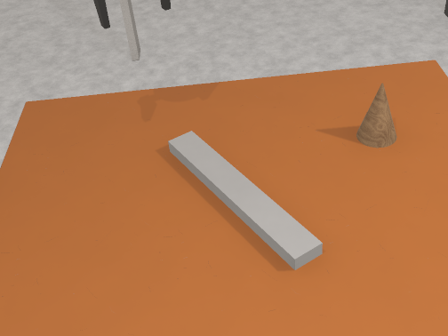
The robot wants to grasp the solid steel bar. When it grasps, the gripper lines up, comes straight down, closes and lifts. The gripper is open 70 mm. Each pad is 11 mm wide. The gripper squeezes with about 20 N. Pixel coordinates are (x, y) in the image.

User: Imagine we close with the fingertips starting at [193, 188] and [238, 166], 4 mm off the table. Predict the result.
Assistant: It swings in the fingers, since they grip too far from its center of mass.
